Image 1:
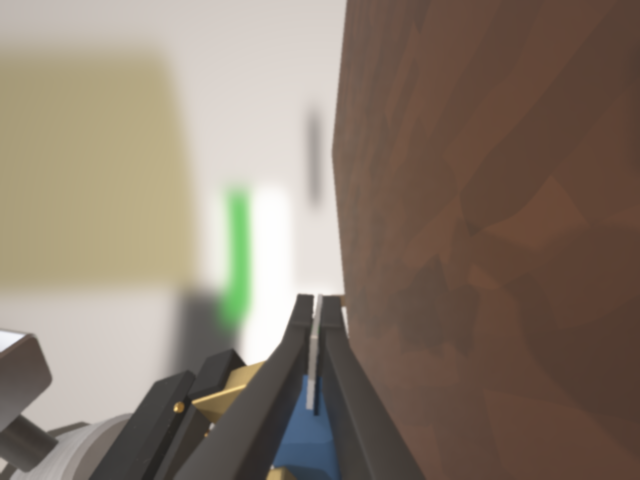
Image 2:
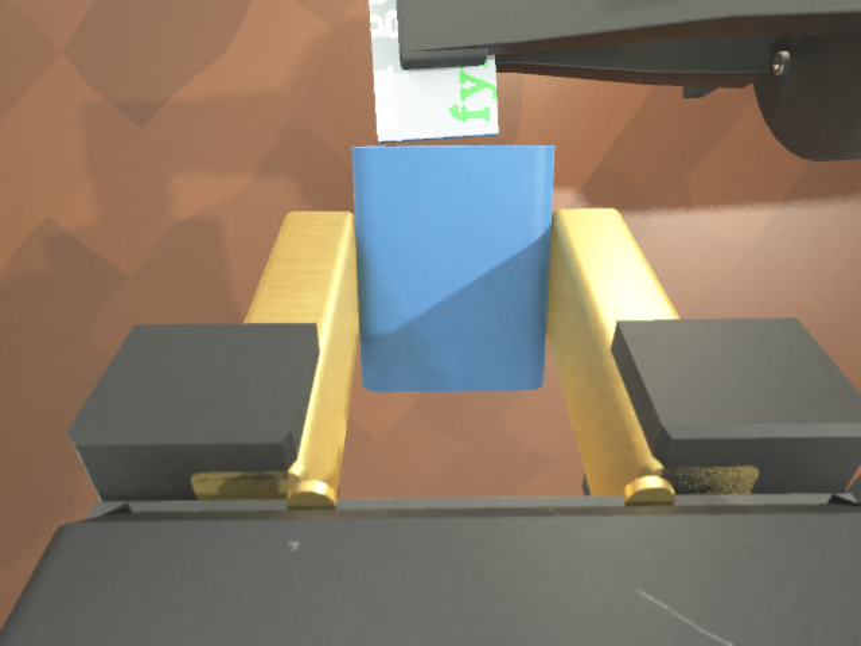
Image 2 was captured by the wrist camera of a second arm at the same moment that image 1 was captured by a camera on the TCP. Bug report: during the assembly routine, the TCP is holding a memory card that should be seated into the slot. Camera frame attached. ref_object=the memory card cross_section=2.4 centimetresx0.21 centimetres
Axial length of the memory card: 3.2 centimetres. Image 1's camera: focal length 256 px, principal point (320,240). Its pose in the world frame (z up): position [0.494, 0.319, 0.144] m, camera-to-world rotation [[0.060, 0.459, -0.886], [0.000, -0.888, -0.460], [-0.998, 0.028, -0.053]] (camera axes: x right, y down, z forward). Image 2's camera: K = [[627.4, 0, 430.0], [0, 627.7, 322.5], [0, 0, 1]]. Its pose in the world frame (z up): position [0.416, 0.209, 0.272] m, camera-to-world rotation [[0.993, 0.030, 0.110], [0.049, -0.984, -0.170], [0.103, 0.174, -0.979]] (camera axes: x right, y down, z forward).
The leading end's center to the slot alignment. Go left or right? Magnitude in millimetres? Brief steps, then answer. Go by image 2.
Leading end at (438,138), slot at (441,145)
Gap along the axis ≈ 1.4 mm
Pushed straight in, it lands at (438,146)
Its miss has a component of 3.3 px left
Scale that way ≈ 4.93 px/mm
Offset = 3.3 / 4.93 = 0.7 mm
=> right, 0.7 mm

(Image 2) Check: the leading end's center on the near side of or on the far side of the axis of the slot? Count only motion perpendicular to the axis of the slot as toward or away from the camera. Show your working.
Image 2: leading end at (438,138), slot at (441,145)
Image 1: leading end at (312,379), slot at (318,383)
Let g be the gap along the axis, d the offset away from image 2's camera, and s the offset to the right in image 2
s ≈ -0.7 mm
In image 2 it looks 1.4 mm out along the axis: 1.0 g + 0.01 d = 1.4
In image 1 it looks -1.8 mm across the axis (right is positive): 0.98 d - 0.21 s = -1.8
Solving: g = 1.4 mm, d = -2.0 mm
=> near side

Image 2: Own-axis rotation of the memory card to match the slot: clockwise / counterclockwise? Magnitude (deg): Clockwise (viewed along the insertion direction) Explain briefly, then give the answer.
Across its leading end, its midline runs from (378,142) to (498,134)
Matched to the slot, that would run from (378,142) to (497,135)
So it's rolled about 2° clockwise
=> counterclockwise, 2°

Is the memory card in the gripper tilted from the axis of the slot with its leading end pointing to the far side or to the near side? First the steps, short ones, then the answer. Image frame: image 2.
If it were straight, the memory card would be seen about 90° from end-on
It's seen about 100° from end-on
Its tail end leans 100 - 90 = 10° to the far side, so its leading end points to the near side
=> near side

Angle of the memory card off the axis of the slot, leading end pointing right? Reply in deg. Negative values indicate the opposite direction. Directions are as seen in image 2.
+3
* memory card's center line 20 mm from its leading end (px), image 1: (315,339)
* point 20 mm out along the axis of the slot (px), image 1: (312,345)
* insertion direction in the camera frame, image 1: [0.11, 0.91, 0.40]
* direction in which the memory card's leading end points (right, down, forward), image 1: [-0.06, 0.93, 0.37]
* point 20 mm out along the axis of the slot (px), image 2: (441,39)
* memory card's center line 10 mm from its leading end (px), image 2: (435,87)
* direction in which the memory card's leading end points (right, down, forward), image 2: [0.06, 0.99, 0.11]
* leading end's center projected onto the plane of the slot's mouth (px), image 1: (313,382)

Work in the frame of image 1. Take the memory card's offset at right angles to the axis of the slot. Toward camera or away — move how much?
1.1 mm toward the camera.

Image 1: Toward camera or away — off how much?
1.1 mm away from the camera.

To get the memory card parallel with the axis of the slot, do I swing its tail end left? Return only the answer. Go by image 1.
yes

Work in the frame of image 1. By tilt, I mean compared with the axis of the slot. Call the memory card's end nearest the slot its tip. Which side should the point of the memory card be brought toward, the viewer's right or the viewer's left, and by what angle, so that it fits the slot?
The viewer's right, 10°
